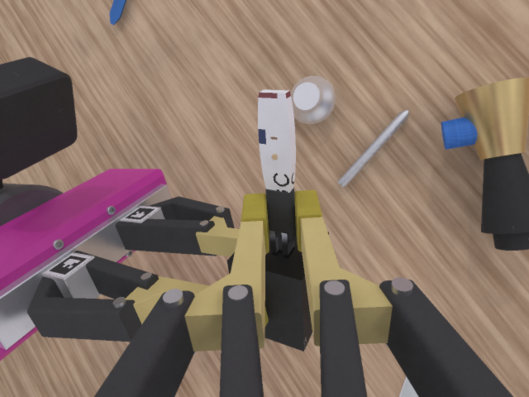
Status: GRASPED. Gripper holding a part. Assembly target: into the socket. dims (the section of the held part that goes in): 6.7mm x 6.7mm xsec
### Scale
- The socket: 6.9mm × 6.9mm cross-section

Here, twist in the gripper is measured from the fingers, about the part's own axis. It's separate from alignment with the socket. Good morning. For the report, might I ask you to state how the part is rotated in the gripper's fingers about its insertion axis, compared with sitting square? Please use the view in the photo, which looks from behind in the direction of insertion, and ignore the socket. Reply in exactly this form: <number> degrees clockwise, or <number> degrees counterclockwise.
25 degrees clockwise

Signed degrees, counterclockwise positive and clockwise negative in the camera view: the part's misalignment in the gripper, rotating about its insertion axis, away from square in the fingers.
-25°
